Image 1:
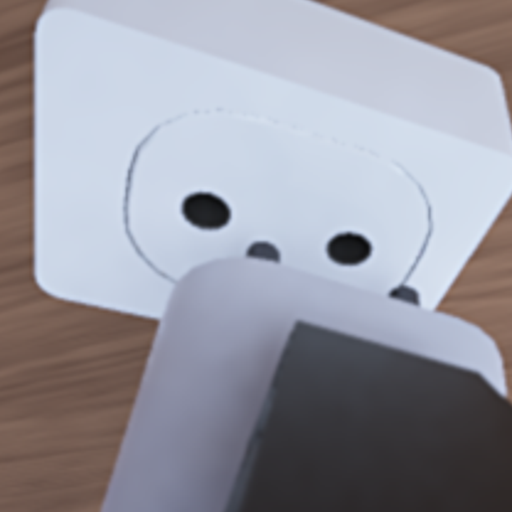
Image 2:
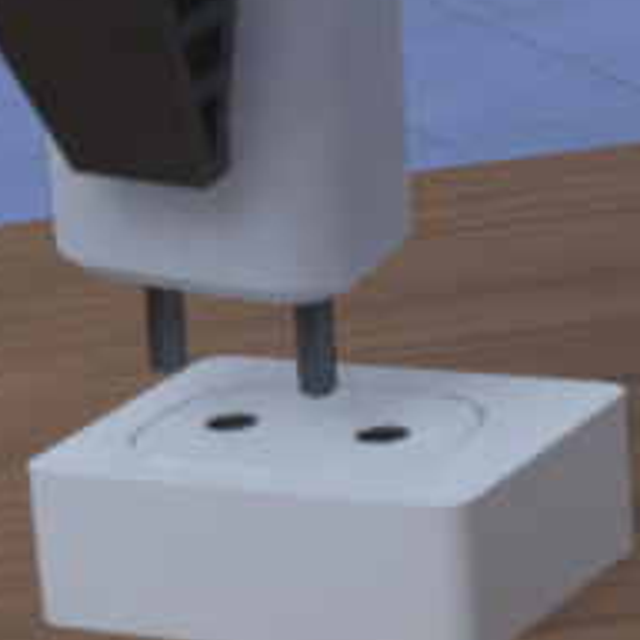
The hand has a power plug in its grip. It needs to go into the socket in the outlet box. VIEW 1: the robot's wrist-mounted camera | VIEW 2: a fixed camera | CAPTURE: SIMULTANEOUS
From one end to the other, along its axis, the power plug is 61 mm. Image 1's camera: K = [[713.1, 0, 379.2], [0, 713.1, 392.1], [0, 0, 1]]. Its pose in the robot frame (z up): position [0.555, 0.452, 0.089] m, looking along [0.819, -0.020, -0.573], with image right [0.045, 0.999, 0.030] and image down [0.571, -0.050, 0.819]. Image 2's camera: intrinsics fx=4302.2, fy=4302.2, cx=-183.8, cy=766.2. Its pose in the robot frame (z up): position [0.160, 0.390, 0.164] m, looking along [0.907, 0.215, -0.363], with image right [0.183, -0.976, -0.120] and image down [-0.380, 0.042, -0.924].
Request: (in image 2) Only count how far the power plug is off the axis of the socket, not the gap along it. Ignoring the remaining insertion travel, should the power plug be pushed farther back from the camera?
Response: No.
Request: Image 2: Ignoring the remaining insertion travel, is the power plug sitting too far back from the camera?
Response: Yes.
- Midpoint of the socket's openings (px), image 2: [306, 428]
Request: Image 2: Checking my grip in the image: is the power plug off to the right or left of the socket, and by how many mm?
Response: Left, 6.5 mm
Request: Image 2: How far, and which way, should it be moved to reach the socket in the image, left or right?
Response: 6.5 mm right
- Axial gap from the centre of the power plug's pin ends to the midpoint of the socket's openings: 5.0 mm
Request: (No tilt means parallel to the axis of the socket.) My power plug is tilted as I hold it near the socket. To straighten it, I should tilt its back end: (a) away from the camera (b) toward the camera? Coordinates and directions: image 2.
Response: a
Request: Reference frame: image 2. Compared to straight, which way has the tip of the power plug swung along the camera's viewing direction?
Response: Away from the camera
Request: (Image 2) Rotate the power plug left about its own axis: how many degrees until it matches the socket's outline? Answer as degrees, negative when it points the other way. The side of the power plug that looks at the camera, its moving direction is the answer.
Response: 0
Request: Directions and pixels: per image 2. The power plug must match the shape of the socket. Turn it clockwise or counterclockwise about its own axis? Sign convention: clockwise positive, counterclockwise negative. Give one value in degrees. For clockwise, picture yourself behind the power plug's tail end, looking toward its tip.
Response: 0
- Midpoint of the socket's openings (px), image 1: [280, 231]
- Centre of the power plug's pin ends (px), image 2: [243, 380]
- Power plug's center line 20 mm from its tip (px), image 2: [232, 213]
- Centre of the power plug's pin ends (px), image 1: [335, 274]
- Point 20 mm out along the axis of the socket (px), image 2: [291, 254]
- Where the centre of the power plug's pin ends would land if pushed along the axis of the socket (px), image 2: [246, 422]
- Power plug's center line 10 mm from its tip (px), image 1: [331, 328]
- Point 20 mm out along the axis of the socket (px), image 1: [271, 352]
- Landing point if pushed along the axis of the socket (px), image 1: [335, 247]
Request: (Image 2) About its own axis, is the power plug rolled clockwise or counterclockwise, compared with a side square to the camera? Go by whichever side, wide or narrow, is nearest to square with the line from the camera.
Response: Clockwise
